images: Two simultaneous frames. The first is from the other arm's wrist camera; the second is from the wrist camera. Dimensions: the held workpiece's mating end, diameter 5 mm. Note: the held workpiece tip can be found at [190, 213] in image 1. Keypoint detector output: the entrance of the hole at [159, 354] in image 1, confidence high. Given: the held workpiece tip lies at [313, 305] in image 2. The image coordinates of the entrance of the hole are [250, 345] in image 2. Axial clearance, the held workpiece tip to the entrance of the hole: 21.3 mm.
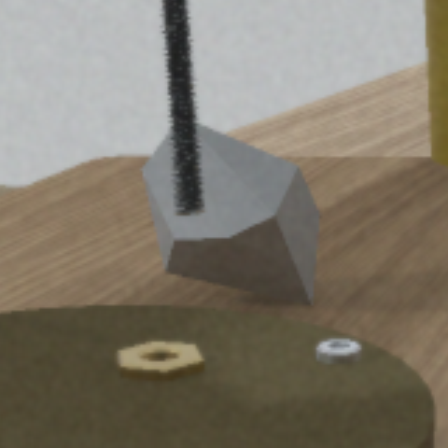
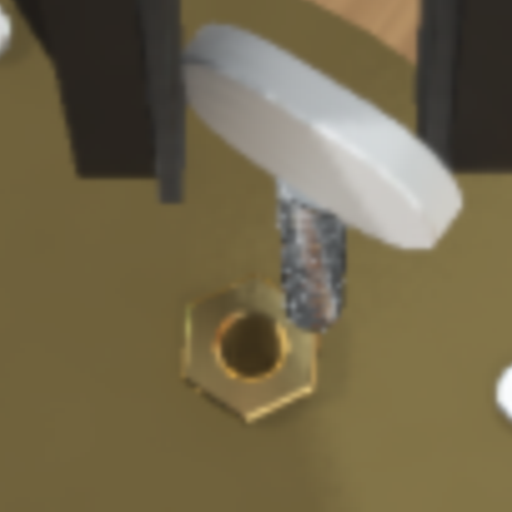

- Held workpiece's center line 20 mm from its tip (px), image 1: [180, 76]
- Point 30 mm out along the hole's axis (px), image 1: [149, 158]
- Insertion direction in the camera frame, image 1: [0.09, 0.96, 0.28]
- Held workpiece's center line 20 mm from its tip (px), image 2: [313, 231]
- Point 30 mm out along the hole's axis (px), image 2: [242, 282]
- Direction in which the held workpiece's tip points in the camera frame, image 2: [0.05, 0.33, 0.94]
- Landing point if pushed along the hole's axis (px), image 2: [310, 347]
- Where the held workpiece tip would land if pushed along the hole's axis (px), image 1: [196, 350]
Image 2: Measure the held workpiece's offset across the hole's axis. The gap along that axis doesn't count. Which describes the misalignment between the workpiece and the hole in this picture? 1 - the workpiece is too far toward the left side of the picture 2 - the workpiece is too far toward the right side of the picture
2
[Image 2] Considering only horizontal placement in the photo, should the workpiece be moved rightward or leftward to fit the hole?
It should be moved leftward.
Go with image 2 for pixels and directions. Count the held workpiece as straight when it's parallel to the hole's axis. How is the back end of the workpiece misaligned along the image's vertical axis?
Tilted up
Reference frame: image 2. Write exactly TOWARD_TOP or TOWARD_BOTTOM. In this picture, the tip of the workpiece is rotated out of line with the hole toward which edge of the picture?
TOWARD_BOTTOM
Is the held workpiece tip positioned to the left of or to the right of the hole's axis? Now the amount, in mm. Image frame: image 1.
5.5 mm right
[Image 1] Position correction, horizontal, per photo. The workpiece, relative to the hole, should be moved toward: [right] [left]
Left
